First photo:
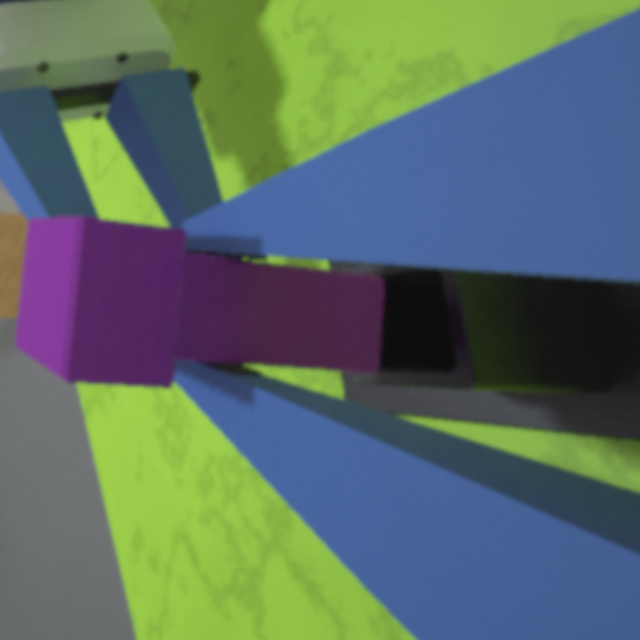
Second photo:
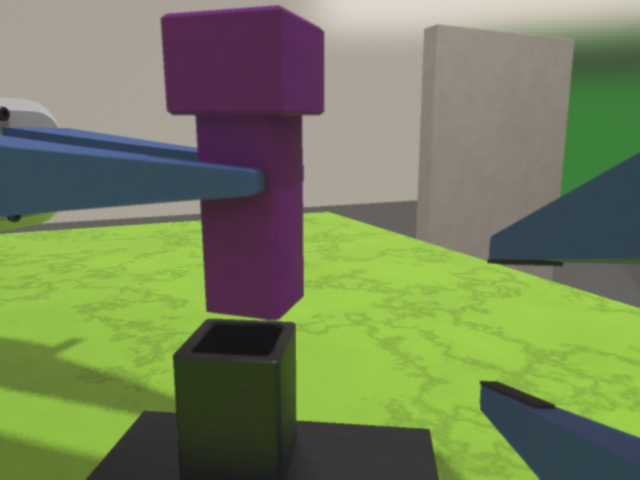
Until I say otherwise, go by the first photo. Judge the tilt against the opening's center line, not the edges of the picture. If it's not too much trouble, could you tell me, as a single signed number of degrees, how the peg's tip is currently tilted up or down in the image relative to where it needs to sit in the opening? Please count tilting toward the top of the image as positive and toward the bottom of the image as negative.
-2°
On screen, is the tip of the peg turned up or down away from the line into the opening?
down
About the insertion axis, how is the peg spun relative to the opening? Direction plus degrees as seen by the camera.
CW 12°
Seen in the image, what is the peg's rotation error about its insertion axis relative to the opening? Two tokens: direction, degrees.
clockwise 12
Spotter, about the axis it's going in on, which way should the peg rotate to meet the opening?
Counterclockwise
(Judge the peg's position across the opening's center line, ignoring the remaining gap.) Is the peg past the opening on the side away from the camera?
Yes
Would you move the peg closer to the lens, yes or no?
Yes
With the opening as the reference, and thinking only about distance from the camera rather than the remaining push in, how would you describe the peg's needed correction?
Closer to the camera
